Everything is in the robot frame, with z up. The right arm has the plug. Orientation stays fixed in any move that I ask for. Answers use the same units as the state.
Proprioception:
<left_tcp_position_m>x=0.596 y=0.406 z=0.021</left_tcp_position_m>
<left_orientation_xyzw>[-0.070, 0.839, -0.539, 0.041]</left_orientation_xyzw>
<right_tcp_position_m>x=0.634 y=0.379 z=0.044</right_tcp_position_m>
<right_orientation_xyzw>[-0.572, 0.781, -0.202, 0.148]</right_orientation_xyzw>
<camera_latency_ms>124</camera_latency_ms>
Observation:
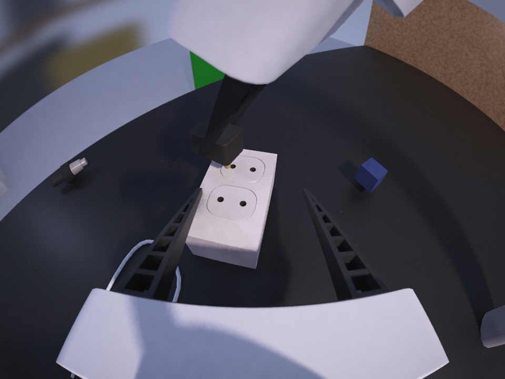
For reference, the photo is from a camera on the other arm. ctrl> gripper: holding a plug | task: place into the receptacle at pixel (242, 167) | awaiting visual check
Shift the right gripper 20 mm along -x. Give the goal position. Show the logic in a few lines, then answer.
Now at x=0.634 y=0.379 z=0.044
Move by x=-0.020 y=0.000 z=0.000
x: 0.634 - 0.020 = 0.614
y: 0.379 + 0.000 = 0.379
z: 0.044 + 0.000 = 0.044
Answer: x=0.614 y=0.379 z=0.044
